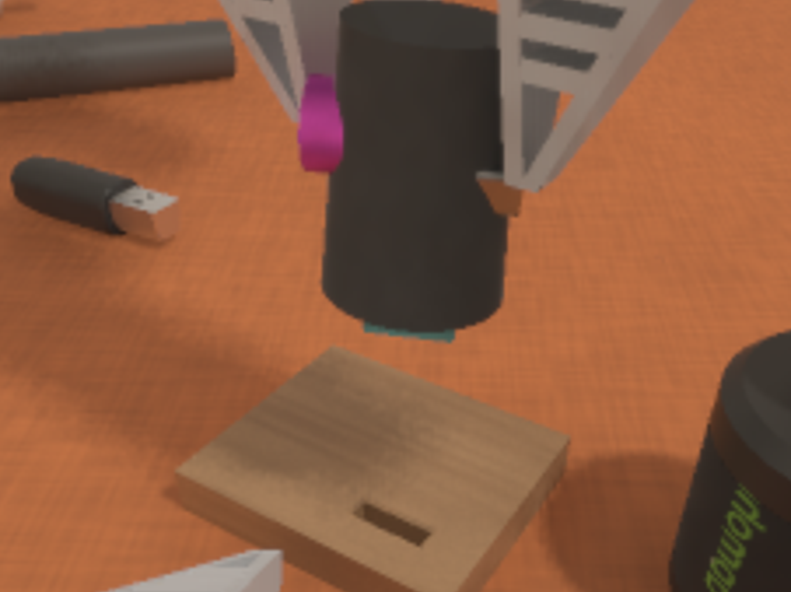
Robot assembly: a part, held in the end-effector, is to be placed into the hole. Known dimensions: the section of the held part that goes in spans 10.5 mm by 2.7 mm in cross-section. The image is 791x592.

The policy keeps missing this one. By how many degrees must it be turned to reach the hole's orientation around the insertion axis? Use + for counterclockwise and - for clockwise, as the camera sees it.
-26°

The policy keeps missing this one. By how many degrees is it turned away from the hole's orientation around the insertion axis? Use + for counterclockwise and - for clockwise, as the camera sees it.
26°

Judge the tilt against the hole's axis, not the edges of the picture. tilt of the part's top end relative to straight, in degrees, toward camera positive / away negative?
+2°

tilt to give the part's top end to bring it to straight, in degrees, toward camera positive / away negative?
-2°

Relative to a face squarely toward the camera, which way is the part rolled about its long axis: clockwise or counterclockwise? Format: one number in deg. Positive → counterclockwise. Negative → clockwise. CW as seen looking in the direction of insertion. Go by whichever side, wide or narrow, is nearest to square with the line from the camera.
-4

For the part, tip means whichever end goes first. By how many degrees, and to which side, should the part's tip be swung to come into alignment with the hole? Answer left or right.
3 degrees, right

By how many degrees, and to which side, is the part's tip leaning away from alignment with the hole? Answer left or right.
3 degrees, left

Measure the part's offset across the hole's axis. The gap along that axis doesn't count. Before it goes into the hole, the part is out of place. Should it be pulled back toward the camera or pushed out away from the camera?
Pulled back

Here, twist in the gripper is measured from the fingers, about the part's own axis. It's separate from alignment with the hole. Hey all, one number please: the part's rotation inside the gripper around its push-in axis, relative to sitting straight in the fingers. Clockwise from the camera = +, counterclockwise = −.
-27°

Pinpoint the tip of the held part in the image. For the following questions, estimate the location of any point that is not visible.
[409, 331]

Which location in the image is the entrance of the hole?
[391, 520]

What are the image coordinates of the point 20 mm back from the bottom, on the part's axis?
[421, 170]

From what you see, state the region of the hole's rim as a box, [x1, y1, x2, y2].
[351, 498, 431, 544]

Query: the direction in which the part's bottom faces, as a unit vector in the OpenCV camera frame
[-0.09, 0.77, 0.63]

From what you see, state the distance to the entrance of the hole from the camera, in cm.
11.7 cm

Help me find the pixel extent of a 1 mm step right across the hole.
7.5

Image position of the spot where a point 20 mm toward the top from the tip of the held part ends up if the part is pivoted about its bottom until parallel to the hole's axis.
[411, 166]

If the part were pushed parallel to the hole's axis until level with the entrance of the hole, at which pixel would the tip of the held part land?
[407, 506]
